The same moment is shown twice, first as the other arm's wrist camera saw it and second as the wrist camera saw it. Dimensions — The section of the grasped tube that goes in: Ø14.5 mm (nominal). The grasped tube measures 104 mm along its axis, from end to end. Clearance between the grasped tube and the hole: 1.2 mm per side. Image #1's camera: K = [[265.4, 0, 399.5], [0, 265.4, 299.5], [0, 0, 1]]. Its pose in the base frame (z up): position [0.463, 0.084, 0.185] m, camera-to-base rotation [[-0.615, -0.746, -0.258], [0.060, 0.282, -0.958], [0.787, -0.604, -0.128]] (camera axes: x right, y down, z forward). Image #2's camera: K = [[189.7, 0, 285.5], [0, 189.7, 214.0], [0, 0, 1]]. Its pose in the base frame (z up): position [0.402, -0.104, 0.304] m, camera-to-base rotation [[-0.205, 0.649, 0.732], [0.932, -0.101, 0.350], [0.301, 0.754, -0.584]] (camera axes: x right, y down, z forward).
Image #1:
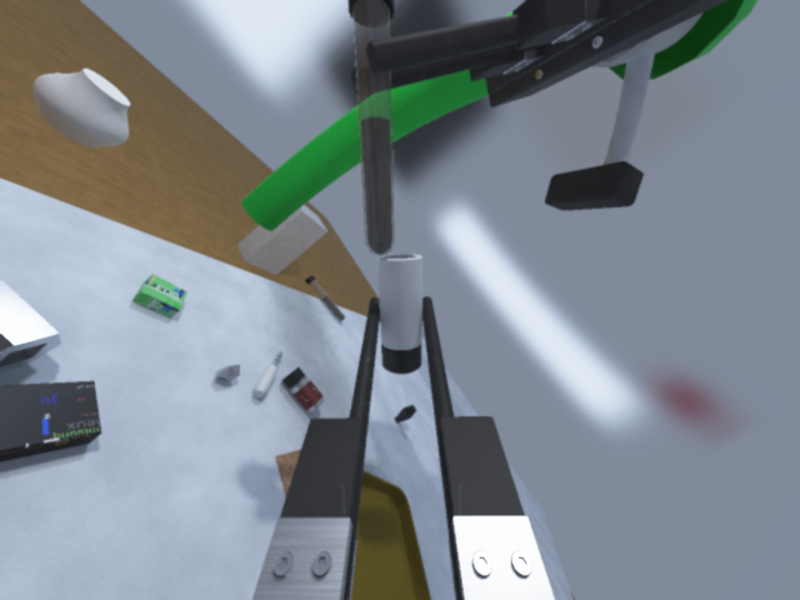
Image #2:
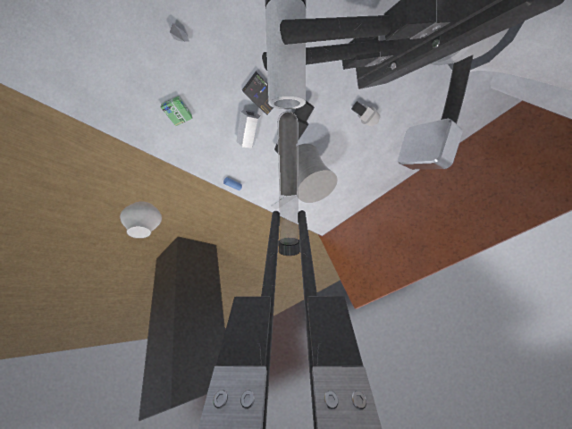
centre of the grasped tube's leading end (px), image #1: (380, 255)
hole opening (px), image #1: (400, 256)
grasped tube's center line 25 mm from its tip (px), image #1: (378, 201)
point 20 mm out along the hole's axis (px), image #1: (399, 216)
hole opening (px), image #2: (287, 103)
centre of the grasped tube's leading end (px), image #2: (287, 111)
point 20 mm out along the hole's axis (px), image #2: (287, 137)
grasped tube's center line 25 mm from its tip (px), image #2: (287, 149)
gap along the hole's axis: 2 mm
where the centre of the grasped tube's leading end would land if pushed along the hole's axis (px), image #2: (287, 109)
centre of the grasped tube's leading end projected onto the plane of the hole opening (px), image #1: (380, 258)

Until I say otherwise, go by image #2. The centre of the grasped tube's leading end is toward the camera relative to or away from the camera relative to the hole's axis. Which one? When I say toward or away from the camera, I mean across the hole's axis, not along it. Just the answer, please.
away
